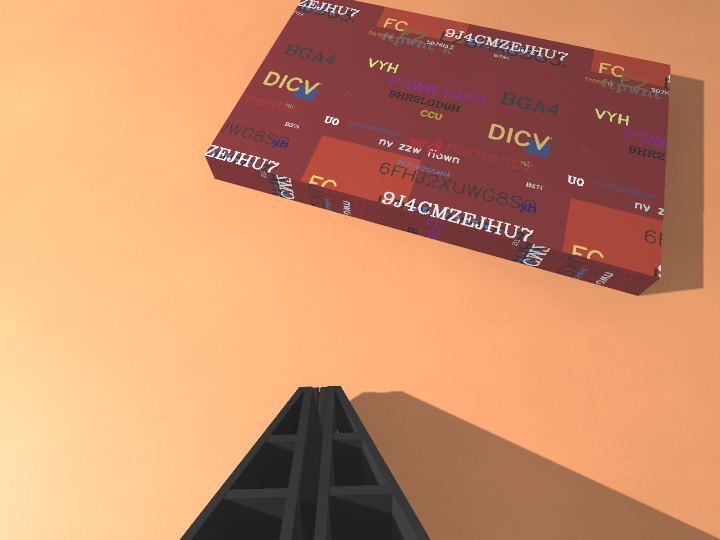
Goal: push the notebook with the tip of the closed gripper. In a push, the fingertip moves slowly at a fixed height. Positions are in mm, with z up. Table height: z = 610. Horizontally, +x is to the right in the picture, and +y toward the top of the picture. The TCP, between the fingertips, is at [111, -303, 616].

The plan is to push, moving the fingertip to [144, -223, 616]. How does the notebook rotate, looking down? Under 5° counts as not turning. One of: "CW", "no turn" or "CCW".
no turn

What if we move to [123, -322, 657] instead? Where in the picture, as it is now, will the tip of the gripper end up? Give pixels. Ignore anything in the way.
[367, 468]

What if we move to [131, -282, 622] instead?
[393, 321]
